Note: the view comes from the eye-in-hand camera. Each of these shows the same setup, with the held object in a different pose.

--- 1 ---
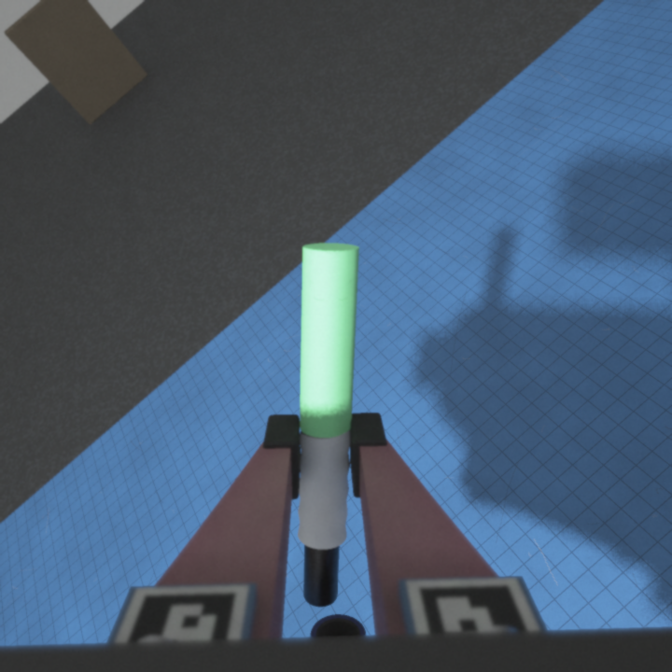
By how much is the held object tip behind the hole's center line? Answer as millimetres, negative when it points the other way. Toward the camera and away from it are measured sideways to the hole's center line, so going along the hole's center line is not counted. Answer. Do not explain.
11.4
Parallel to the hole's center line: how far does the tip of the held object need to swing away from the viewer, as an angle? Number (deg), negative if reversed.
0.4
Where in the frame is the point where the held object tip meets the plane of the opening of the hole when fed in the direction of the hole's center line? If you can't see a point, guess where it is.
(320, 601)
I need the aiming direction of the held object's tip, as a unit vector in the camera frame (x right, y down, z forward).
[-0.03, 0.96, 0.28]
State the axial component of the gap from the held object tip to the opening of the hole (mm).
1.8 mm

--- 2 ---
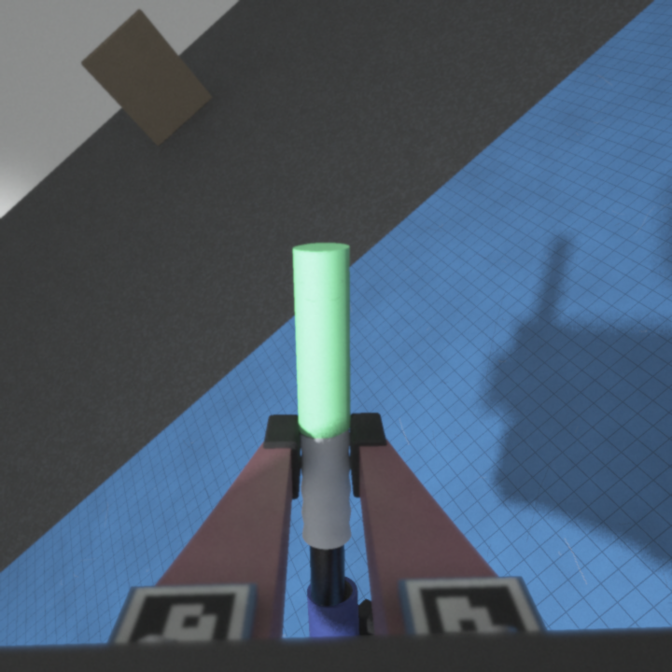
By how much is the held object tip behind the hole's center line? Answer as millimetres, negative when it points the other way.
-3.1
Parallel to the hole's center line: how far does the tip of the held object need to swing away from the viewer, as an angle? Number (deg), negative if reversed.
-1.5
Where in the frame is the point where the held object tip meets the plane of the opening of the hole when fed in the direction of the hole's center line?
(328, 598)
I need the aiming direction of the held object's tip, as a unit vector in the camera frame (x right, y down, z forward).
[0.01, 0.96, 0.29]
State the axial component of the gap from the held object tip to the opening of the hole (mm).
1.2 mm

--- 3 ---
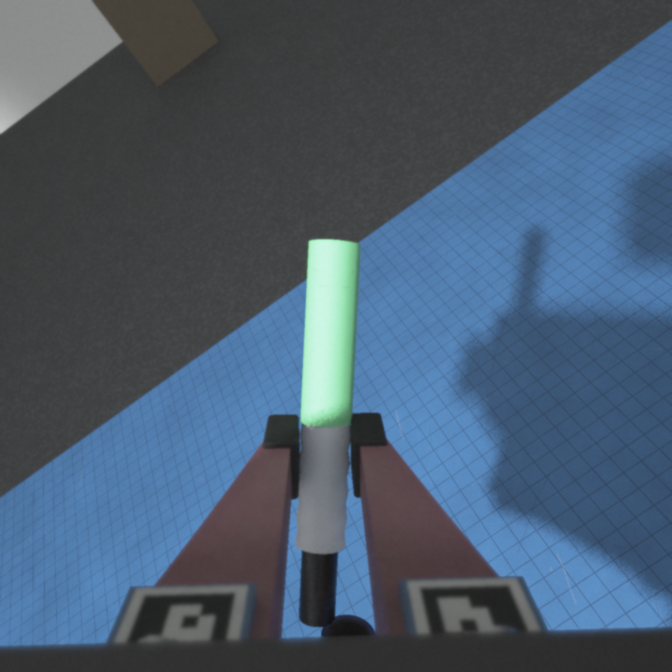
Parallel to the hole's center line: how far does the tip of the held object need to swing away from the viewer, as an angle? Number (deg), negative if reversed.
16.6
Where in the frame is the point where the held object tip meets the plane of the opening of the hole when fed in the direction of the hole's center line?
(315, 632)
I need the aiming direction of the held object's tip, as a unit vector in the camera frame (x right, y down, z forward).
[-0.05, 1.00, 0.04]
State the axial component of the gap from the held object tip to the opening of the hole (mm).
4.3 mm

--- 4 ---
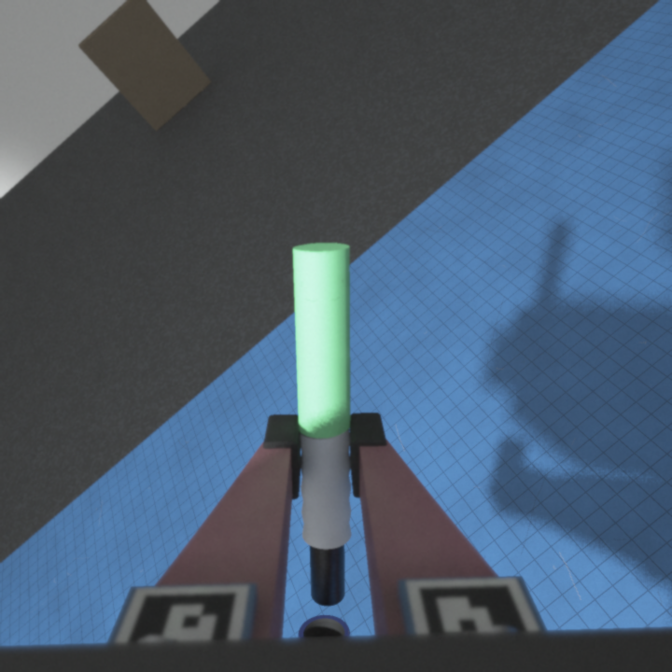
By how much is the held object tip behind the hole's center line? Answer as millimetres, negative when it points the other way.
2.6
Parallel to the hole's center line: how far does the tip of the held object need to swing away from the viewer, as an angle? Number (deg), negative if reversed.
-0.3
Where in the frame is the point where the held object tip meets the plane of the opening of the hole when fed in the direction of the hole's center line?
(329, 625)
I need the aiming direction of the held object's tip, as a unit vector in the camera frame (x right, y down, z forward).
[0.01, 0.96, 0.29]
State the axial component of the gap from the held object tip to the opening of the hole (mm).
9.7 mm
